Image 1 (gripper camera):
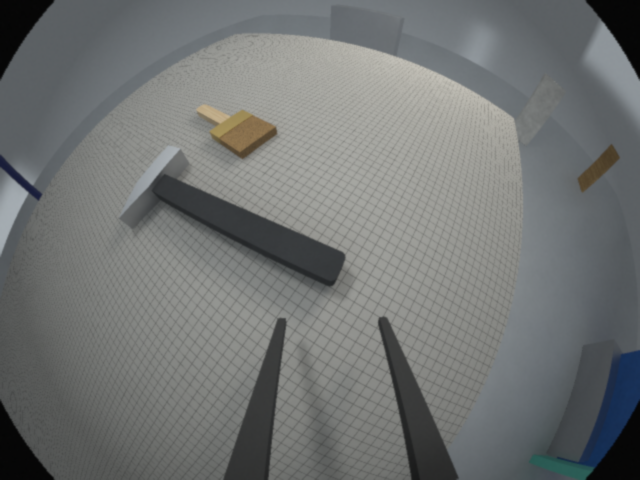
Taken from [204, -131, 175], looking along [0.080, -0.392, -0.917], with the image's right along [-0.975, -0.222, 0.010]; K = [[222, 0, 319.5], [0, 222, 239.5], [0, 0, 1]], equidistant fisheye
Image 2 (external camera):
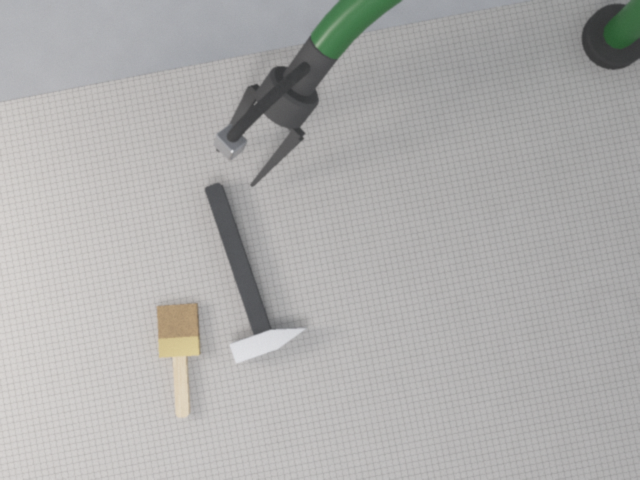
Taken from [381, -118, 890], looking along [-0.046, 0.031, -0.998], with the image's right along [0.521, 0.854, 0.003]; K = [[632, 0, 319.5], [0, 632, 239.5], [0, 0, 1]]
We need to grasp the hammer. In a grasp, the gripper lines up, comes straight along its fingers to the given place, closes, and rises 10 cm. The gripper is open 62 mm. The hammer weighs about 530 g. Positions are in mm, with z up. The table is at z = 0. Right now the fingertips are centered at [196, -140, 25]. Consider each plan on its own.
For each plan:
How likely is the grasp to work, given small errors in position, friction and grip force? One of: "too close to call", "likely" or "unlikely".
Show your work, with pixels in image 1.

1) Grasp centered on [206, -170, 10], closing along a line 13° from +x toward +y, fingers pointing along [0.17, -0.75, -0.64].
Open fingertips: [285, 279] and [366, 280]
Their height above the table: 10 mm
Way in: clear.
The fingers overlap it by 6 mm from their tips.
They meet a corner or a slope.
That's too steep for friction to hold.
Answer: unlikely

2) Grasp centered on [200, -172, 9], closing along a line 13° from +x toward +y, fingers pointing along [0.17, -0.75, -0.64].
Open fingertips: [293, 279] and [373, 279]
Their height above the table: 9 mm
Way in: clear.
The fingers overlap it by 6 mm from their tips.
They only catch its edge, so the first finger pushes it aside.
Answer: unlikely
